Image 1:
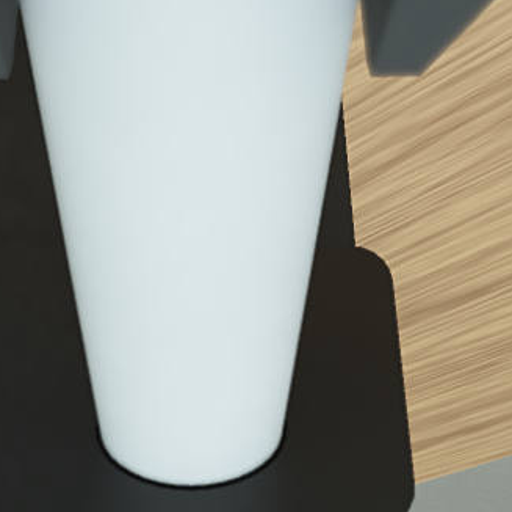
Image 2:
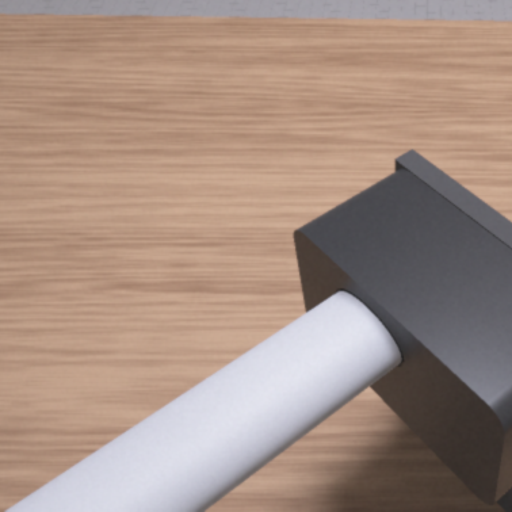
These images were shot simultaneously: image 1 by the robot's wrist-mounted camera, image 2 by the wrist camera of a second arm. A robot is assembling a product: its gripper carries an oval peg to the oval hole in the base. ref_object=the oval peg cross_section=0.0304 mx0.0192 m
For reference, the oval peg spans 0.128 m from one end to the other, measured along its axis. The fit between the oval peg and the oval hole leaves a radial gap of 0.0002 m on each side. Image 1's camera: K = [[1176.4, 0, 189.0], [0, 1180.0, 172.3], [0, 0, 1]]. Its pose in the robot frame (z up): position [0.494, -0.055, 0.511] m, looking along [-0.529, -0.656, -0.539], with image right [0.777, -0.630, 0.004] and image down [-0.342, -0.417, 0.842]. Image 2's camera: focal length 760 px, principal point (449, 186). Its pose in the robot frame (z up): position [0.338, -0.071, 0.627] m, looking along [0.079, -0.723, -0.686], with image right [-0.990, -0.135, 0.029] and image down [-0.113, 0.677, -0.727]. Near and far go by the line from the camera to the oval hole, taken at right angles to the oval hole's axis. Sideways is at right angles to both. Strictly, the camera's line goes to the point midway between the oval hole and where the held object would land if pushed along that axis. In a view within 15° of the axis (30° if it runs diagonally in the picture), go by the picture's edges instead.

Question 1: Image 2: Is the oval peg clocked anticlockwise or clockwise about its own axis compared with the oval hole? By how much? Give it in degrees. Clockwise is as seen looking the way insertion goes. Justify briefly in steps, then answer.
Across its tip, its midline runs from (337, 297) to (401, 358)
Matched to the oval hole, that would run from (337, 297) to (401, 358)
So it's rolled about 0°
=> 0 deg
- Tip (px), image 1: (191, 428)
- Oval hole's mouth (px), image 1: (191, 428)
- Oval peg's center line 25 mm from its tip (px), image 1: (191, 369)
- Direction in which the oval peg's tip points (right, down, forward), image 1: [0.00, 0.54, 0.84]
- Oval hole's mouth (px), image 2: (368, 326)
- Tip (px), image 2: (368, 327)
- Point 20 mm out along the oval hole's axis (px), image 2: (313, 365)
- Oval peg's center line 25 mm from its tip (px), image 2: (298, 376)
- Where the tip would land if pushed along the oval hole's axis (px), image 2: (368, 326)
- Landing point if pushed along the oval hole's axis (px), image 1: (191, 429)
